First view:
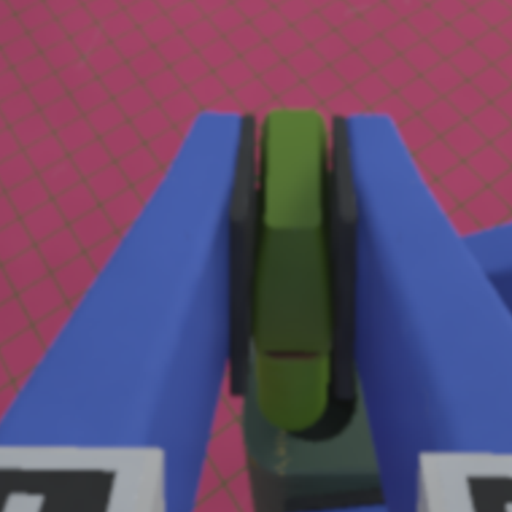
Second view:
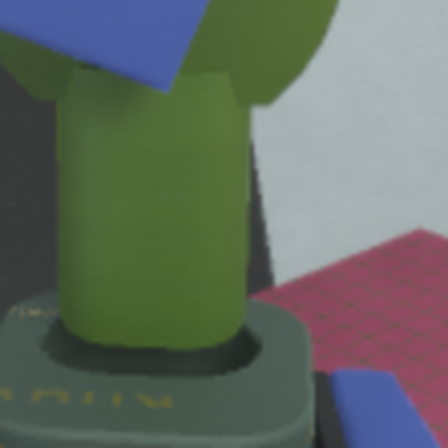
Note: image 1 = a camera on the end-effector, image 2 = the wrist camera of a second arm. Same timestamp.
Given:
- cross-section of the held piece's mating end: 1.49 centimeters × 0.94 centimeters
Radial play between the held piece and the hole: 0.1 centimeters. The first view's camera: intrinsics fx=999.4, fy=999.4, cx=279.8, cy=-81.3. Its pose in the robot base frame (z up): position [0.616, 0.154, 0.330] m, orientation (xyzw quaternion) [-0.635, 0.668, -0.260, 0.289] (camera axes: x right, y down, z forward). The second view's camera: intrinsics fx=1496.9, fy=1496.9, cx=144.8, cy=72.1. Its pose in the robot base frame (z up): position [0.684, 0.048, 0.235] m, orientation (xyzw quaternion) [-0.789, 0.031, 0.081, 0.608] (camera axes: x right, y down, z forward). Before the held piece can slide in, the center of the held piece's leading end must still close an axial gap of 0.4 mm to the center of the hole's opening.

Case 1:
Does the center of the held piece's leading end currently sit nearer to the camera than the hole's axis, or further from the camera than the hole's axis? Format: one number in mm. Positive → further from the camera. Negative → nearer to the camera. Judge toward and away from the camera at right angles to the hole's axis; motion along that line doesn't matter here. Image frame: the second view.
3.1
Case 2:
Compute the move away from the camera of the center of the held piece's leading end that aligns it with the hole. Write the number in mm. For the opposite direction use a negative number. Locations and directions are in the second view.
-3.1
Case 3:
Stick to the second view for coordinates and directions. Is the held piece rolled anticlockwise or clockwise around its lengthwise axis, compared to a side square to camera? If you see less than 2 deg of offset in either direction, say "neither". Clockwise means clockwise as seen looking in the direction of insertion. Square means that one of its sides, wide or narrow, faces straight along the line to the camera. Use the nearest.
clockwise
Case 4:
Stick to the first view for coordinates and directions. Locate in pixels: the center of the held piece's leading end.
[291, 380]
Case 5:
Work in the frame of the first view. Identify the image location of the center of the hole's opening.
[313, 381]
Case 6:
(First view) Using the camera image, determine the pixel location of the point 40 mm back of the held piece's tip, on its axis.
[293, 186]
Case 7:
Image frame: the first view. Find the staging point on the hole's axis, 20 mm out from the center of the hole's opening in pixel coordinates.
[307, 292]
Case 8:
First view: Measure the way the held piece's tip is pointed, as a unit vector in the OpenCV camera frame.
[0.00, 0.83, 0.56]
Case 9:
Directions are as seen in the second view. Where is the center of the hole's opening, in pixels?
[150, 341]
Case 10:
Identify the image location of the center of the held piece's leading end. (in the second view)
[152, 319]
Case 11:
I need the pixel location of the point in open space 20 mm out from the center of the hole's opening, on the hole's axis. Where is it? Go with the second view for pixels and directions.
[153, 95]
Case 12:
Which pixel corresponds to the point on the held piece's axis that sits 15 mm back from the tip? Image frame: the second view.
[153, 144]
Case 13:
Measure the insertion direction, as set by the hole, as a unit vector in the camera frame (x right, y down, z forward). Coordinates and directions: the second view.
[-0.01, 0.97, 0.26]
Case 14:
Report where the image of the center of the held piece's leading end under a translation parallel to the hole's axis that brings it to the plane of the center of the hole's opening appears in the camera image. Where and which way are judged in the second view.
[151, 324]
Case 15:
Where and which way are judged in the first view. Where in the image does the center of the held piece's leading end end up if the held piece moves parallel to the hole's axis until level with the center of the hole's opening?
[291, 382]
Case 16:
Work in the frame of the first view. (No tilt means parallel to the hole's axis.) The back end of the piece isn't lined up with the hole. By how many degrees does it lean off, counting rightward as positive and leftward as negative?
+3.3°
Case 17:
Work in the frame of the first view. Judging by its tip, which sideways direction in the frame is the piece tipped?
Left
